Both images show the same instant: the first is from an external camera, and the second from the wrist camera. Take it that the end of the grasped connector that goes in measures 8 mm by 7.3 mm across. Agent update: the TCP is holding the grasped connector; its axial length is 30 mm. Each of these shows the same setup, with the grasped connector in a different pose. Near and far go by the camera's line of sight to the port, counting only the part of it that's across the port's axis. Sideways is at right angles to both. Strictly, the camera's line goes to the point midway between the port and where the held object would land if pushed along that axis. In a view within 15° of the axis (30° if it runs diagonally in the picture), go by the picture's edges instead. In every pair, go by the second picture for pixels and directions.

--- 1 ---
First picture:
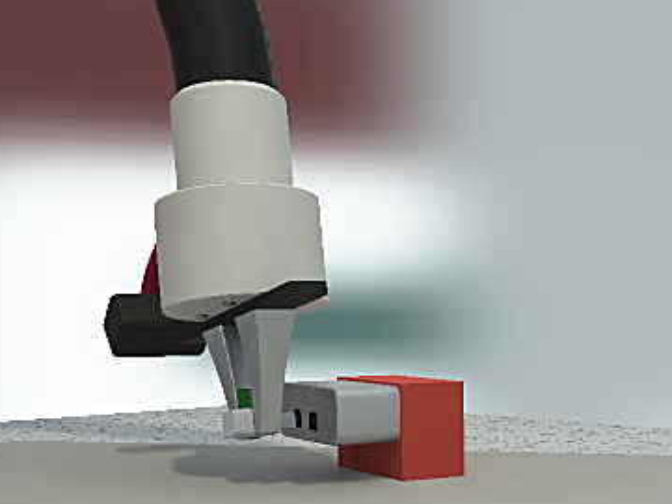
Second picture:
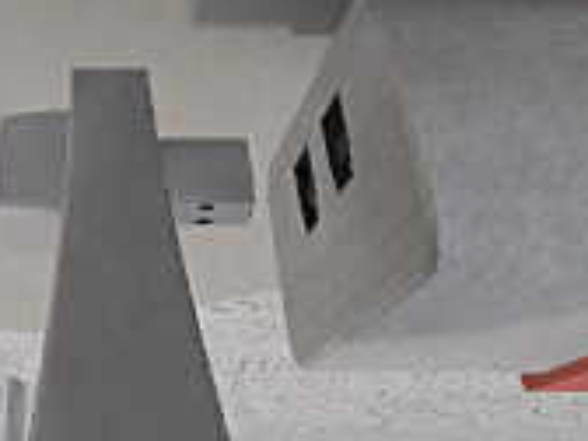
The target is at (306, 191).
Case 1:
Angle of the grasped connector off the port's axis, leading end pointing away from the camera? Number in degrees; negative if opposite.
0
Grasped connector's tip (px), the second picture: (247, 183)
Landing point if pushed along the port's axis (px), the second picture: (314, 183)
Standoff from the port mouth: 8.2 mm

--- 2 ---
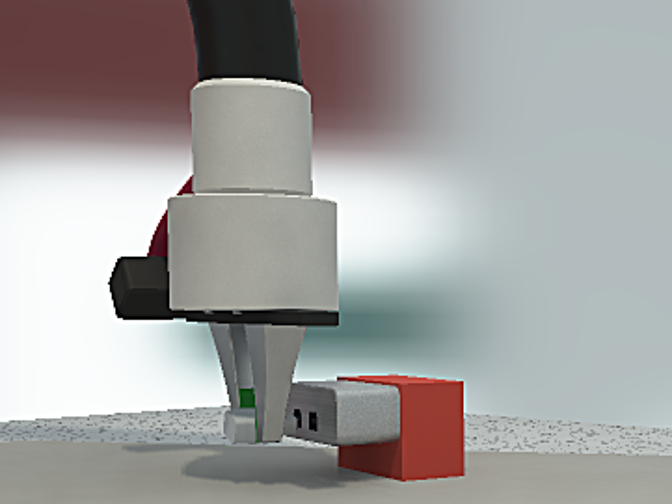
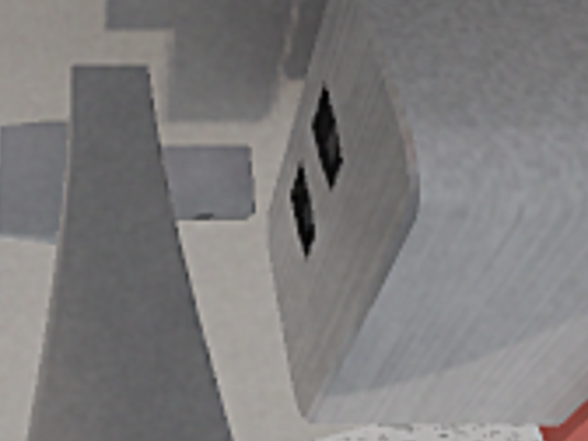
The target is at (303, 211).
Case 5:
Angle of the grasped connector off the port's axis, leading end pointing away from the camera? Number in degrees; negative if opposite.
0
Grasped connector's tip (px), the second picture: (247, 183)
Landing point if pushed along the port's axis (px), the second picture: (307, 183)
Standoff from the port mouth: 7.4 mm

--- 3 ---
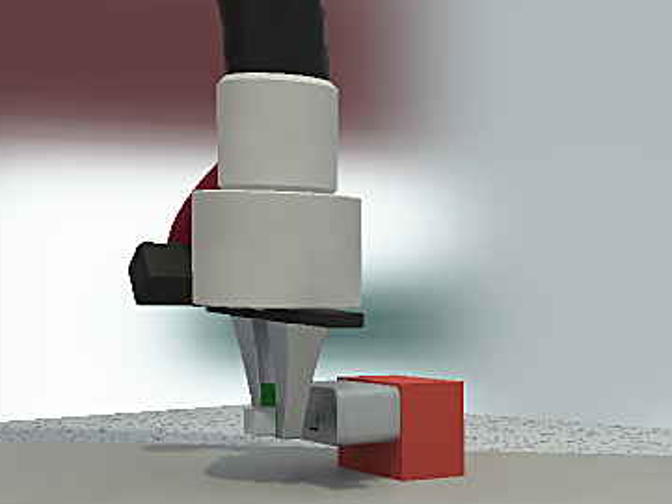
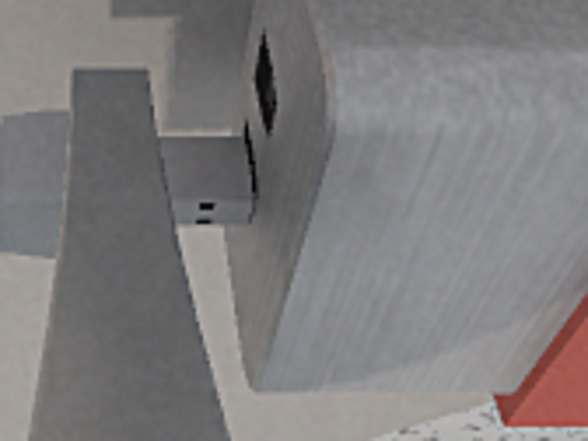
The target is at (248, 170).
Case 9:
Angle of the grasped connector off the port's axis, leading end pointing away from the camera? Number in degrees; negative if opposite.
0
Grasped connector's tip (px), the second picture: (247, 183)
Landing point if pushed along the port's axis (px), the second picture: (249, 183)
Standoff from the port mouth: 0.1 mm

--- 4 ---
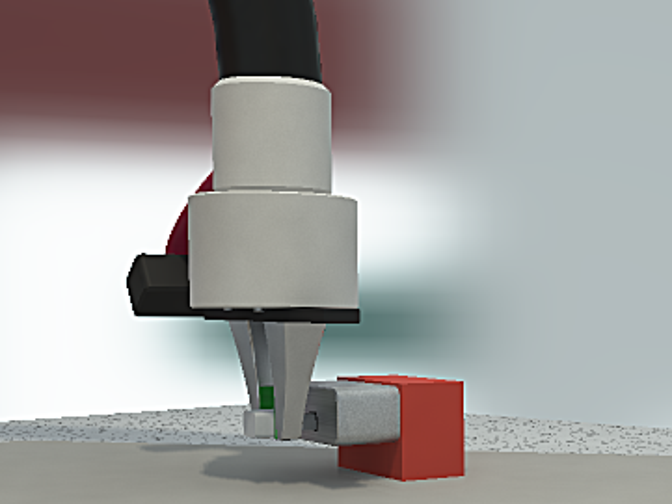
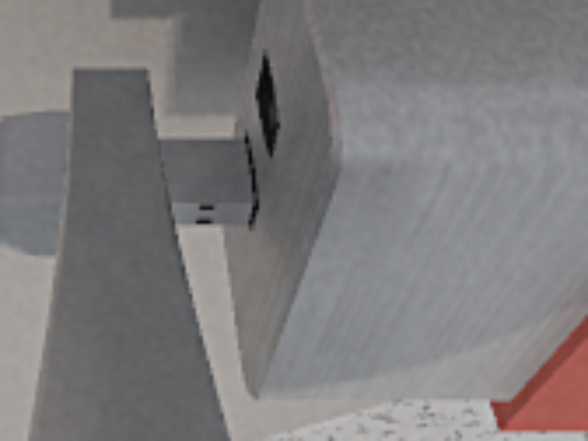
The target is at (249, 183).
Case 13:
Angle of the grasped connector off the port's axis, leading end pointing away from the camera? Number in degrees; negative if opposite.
0
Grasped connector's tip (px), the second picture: (247, 183)
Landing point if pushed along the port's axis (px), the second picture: (249, 183)
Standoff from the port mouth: 0.2 mm

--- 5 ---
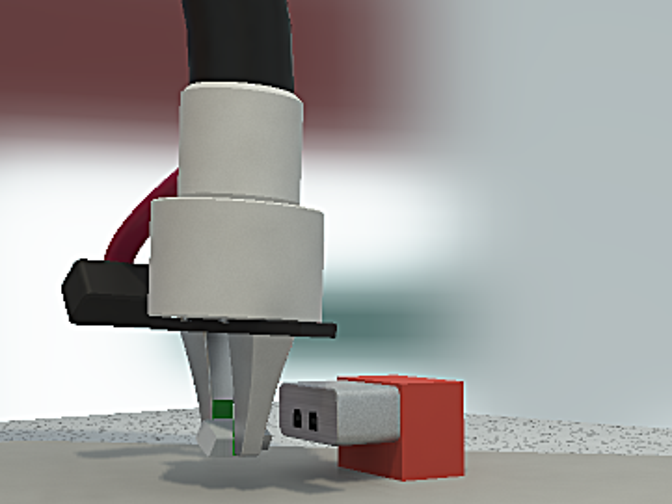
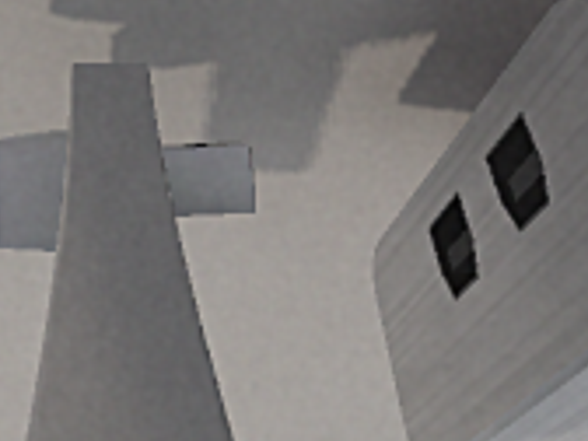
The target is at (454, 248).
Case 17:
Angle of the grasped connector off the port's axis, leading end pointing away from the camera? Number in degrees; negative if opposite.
-8
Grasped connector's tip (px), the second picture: (249, 175)
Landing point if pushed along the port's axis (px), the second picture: (433, 197)
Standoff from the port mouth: 23.2 mm

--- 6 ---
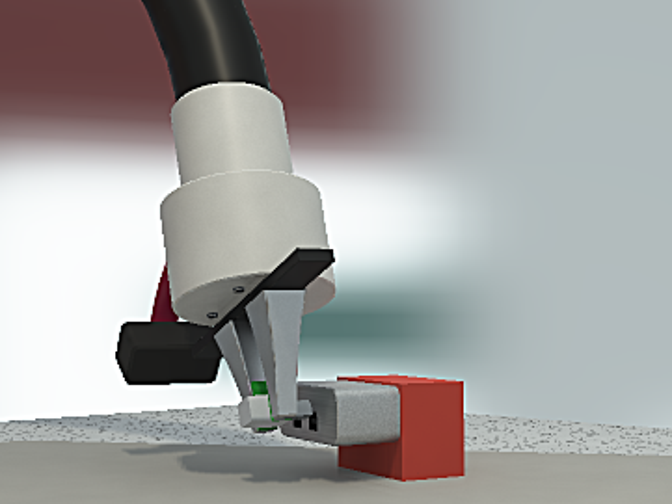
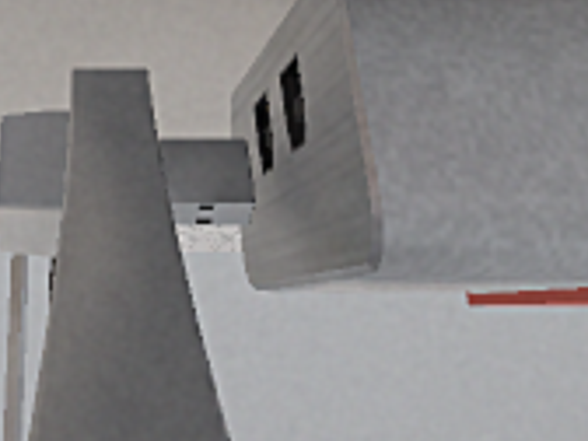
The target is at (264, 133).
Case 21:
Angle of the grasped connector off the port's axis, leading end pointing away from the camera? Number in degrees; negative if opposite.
0
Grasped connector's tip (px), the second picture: (247, 184)
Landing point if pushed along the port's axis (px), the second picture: (268, 184)
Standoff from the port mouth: 2.6 mm
